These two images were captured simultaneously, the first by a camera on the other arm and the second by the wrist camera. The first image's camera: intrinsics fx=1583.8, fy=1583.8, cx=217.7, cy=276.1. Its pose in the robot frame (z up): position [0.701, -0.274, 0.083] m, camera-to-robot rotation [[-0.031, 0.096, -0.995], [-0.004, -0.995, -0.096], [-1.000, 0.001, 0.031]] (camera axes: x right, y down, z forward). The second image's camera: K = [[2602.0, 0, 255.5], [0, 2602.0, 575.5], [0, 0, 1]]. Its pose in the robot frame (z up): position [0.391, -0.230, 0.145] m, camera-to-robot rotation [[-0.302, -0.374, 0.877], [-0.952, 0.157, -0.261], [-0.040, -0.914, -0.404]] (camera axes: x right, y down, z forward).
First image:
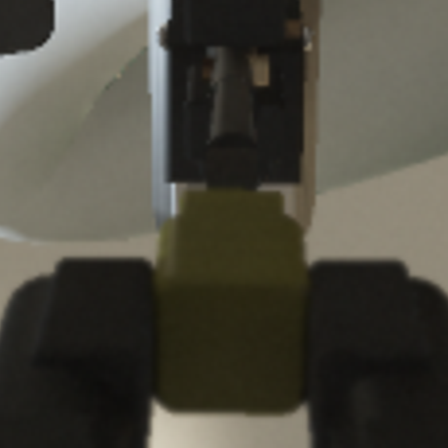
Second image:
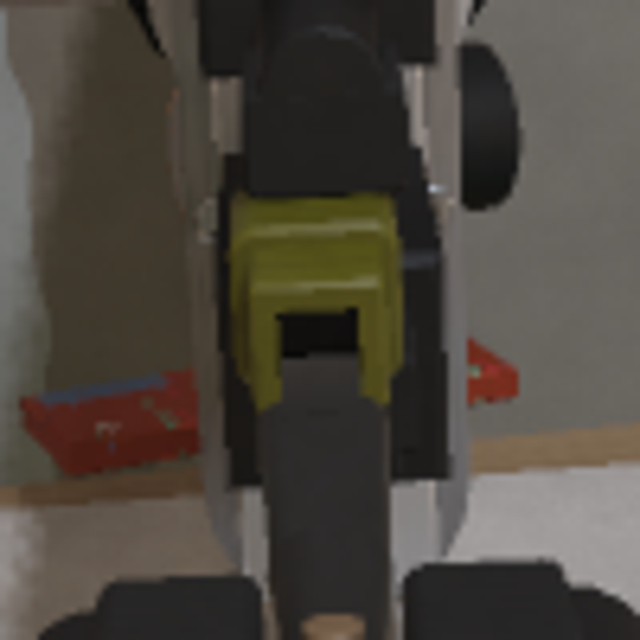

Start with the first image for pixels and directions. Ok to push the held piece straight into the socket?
Yes. It's lined up and straight, so push it straight in.
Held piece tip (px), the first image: (231, 201)
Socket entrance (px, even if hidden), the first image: (231, 236)
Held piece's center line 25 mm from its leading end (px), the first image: (232, 123)
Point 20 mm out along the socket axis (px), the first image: (232, 164)
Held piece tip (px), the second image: (321, 391)
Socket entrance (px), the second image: (319, 349)
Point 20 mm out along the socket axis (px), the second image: (324, 447)
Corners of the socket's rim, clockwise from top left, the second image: (276, 312), (358, 308), (361, 385), (280, 390)
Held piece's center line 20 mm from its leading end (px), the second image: (326, 500)
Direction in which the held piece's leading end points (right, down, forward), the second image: [0.01, -0.39, 0.92]
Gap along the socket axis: 9.1 mm
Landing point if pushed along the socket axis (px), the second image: (319, 349)
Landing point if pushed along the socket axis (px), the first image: (231, 236)
